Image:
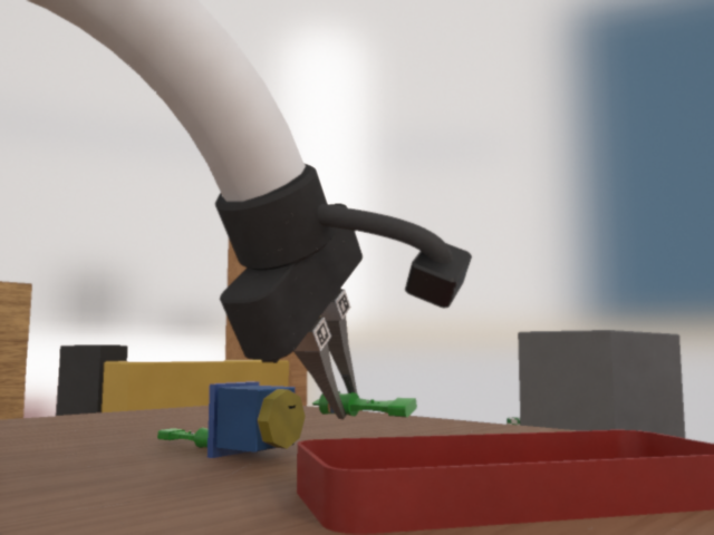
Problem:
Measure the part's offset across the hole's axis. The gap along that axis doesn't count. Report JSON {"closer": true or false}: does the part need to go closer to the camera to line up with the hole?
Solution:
{"closer": false}
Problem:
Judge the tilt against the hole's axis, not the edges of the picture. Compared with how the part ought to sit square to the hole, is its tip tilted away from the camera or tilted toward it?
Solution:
Toward it
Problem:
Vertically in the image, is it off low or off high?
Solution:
High
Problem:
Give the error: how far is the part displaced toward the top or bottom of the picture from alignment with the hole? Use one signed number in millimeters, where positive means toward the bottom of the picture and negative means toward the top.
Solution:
-4.8 mm
